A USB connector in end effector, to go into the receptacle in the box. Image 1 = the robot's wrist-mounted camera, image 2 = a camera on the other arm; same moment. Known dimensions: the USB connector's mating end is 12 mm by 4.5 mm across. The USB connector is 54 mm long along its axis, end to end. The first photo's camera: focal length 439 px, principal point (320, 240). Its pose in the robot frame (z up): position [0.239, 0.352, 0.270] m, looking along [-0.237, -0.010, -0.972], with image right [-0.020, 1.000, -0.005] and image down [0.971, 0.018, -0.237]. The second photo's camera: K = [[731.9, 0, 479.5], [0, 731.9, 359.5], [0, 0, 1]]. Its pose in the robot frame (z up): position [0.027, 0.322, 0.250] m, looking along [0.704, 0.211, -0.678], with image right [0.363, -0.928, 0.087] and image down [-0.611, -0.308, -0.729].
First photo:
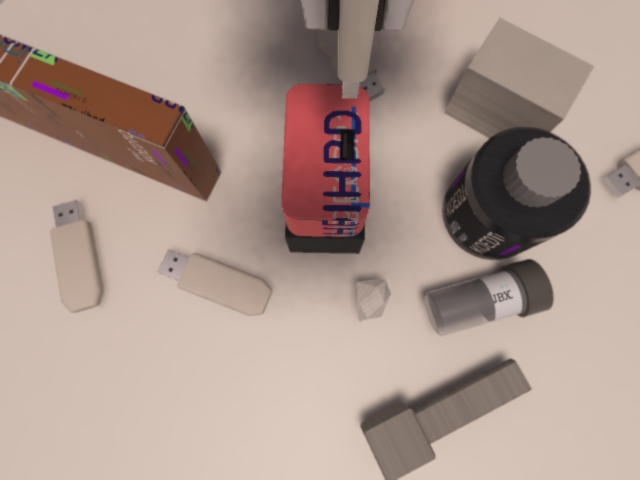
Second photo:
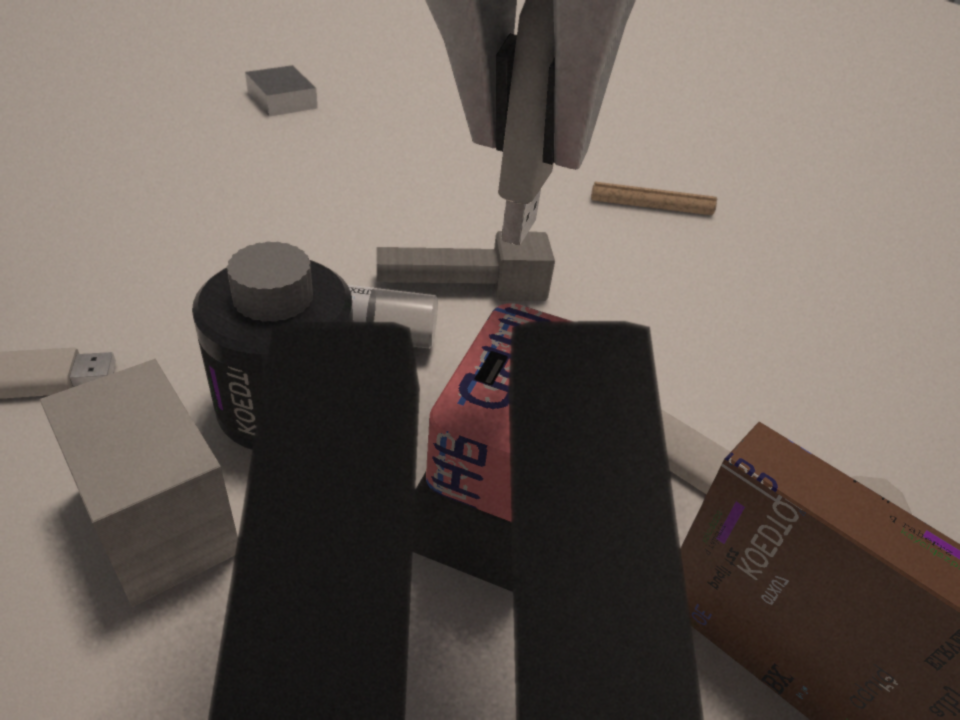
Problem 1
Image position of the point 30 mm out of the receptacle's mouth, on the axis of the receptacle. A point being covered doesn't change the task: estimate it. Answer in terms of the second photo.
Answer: (503, 277)
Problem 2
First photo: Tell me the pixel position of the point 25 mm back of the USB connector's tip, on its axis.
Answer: (355, 15)
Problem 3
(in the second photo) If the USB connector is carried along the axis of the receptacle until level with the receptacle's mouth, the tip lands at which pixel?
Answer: (498, 367)
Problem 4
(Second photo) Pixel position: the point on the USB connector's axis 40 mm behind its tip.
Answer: (545, 52)
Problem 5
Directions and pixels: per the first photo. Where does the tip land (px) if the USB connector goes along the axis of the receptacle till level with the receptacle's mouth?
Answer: (342, 147)
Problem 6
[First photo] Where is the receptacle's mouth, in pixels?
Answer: (347, 144)
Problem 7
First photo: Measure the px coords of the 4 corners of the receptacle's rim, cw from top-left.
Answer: (340, 129), (354, 129), (354, 160), (340, 160)
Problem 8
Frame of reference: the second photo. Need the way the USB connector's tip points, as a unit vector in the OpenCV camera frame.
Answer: [-0.09, 0.72, 0.69]
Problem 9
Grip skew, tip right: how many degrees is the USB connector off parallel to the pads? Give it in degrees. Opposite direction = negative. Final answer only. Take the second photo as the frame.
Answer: 0
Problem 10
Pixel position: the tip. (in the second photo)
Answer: (518, 230)
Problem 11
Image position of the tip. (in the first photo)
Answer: (349, 80)
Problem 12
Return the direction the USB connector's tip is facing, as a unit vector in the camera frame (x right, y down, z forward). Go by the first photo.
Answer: [0.01, 0.25, 0.97]
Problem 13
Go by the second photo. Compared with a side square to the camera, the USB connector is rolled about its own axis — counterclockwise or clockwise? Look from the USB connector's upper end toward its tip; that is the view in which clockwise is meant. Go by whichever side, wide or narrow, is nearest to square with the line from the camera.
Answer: clockwise
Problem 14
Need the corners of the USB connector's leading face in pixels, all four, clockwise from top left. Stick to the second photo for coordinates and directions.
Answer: (518, 215), (536, 220), (519, 246), (500, 240)
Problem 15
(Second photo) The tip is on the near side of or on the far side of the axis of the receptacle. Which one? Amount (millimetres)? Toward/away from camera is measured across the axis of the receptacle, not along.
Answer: far side, 0.5 mm
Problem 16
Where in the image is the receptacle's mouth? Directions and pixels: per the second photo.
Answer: (491, 367)
